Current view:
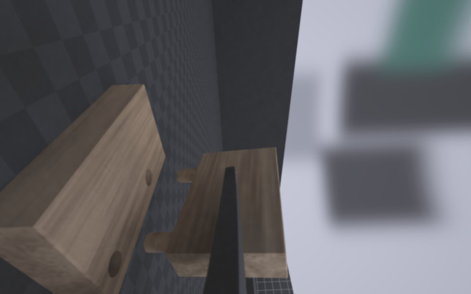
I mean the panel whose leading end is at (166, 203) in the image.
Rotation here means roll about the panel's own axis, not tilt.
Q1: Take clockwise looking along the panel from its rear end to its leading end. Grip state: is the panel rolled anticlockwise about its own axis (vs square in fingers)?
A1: no
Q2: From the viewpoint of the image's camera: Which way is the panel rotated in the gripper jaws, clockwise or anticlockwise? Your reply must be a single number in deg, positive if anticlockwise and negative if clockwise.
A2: -11
